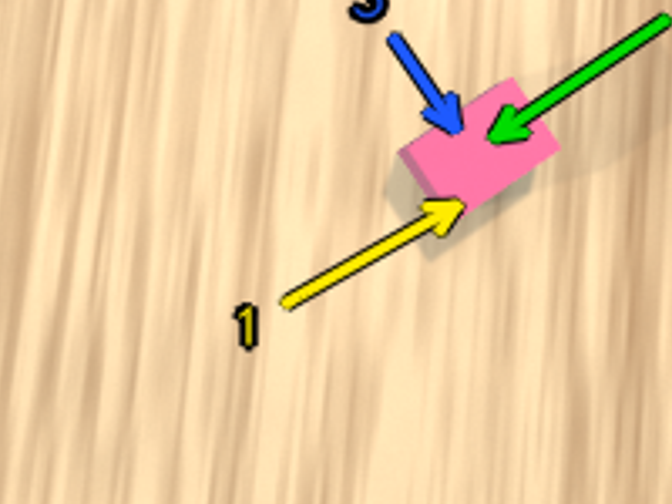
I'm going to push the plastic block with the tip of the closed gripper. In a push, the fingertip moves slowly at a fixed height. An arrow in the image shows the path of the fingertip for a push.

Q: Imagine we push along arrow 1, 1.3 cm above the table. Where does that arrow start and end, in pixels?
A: From [286, 302] to [456, 205]

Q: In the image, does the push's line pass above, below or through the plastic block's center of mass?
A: Below it

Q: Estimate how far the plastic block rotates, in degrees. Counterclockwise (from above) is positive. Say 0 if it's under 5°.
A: 16
